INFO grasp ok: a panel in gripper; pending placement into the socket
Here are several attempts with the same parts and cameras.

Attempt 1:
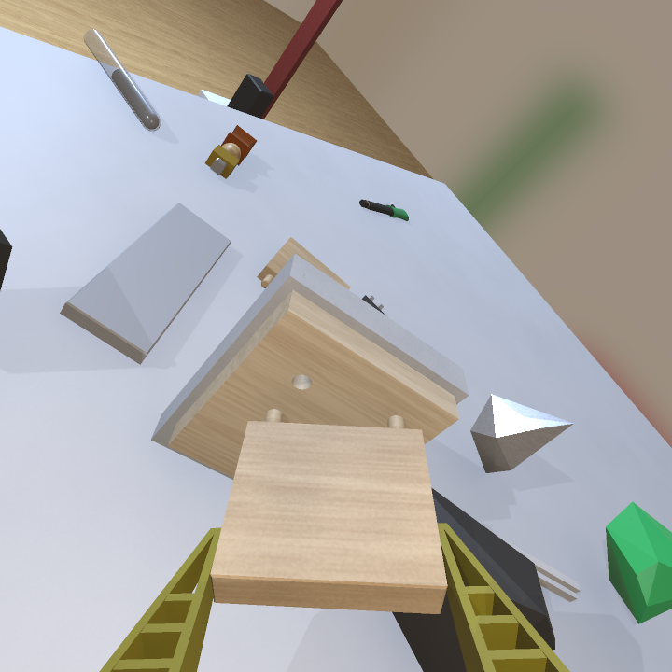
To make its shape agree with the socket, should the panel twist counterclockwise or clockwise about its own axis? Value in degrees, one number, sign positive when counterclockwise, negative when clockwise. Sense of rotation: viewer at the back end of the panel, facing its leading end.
-35
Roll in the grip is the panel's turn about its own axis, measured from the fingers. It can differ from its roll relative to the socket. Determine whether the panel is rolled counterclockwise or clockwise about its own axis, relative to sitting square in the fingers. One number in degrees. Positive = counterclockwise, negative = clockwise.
-3
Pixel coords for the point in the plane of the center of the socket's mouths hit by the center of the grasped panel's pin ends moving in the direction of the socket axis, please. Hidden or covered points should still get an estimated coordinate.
(335, 415)

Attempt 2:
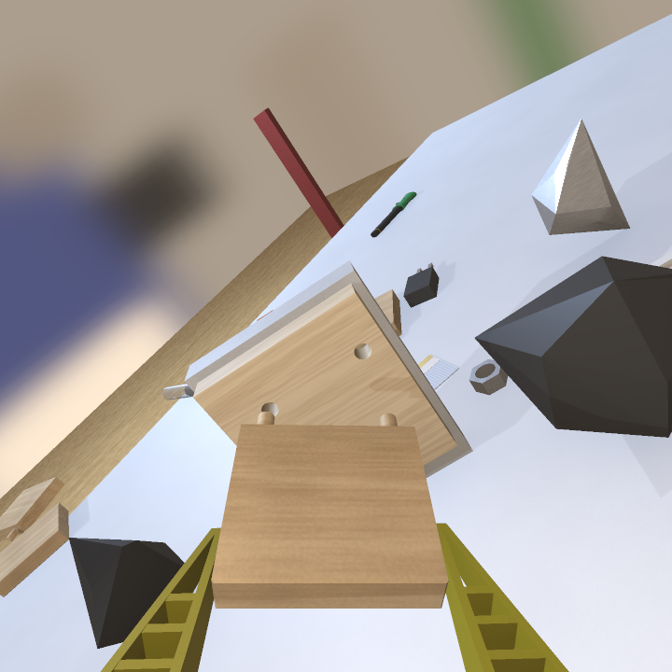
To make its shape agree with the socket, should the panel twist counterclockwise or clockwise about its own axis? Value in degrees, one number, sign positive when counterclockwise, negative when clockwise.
35
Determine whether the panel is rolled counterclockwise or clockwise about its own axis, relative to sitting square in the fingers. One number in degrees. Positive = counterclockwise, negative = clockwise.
-2
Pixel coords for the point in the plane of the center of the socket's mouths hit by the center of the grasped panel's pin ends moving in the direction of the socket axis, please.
(323, 391)

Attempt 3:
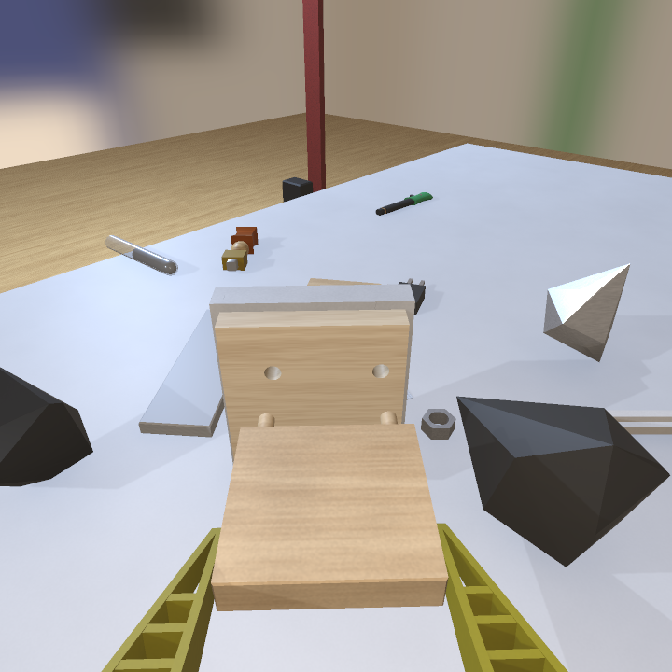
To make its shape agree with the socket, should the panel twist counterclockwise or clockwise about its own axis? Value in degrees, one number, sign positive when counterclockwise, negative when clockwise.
0
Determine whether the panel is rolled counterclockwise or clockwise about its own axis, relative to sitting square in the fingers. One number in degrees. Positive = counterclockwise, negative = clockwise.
0
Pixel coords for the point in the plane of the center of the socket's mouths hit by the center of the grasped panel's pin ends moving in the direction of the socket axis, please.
(326, 372)

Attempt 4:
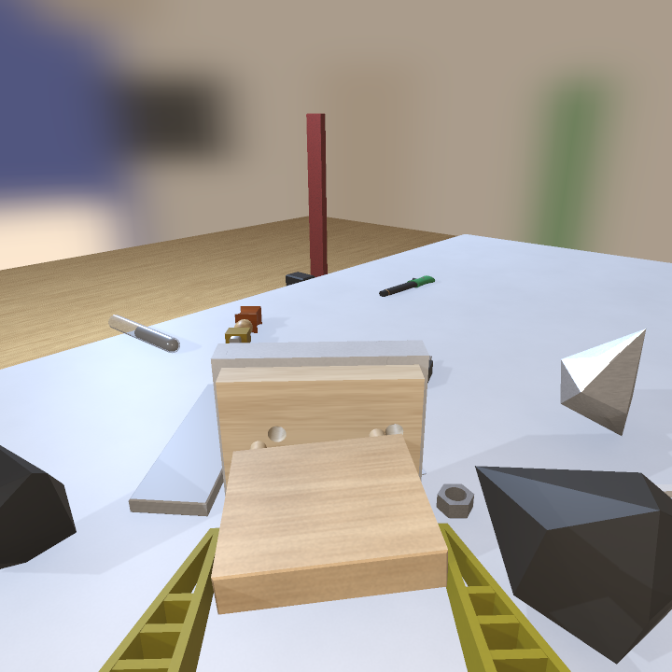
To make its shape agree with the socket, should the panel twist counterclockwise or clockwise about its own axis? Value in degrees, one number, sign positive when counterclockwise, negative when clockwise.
-3
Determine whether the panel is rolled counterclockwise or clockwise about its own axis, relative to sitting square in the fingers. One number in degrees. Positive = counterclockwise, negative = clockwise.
3
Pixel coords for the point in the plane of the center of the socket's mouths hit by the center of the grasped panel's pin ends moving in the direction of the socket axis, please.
(318, 437)

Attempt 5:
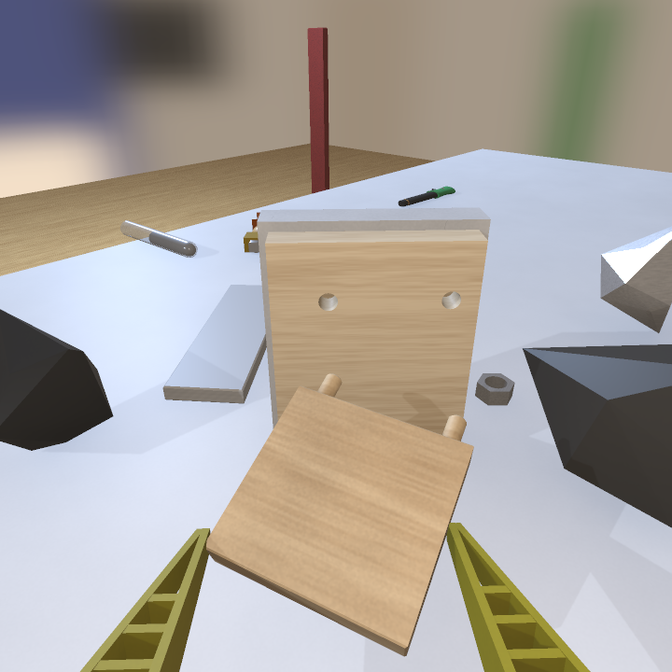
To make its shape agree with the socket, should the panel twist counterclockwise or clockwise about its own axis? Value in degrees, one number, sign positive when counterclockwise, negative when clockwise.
0
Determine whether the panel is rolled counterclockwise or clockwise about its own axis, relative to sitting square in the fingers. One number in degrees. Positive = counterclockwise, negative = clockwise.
6
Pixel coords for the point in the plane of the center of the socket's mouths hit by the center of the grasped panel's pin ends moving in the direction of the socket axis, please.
(386, 358)

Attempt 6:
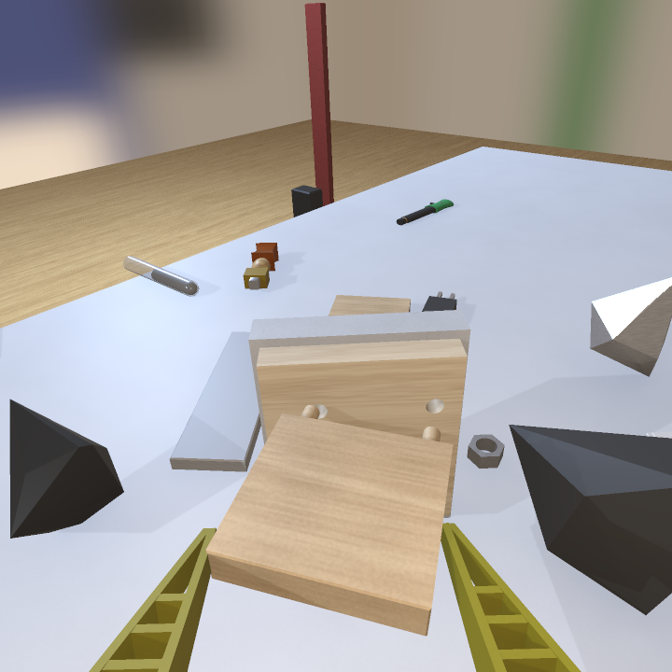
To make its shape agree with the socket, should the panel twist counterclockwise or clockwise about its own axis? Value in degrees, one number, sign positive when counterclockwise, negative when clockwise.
2
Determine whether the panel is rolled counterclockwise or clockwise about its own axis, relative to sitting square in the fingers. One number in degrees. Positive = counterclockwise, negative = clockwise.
0
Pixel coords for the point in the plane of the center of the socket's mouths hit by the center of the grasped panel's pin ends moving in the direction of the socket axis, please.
(369, 404)

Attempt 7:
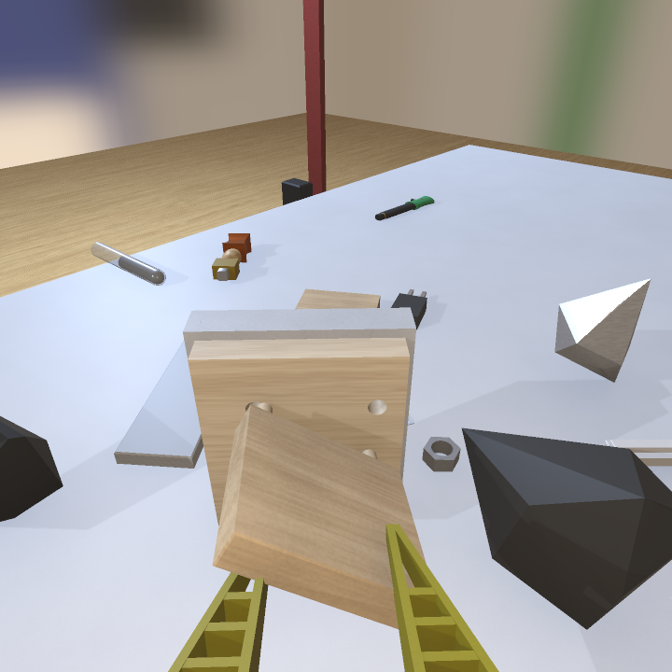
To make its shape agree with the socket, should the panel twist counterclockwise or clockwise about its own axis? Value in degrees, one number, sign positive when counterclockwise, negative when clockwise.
31
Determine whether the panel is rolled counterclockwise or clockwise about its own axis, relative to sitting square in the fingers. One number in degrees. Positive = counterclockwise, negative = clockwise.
-31
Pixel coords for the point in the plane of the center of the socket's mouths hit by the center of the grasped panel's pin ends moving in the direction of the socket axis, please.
(317, 430)
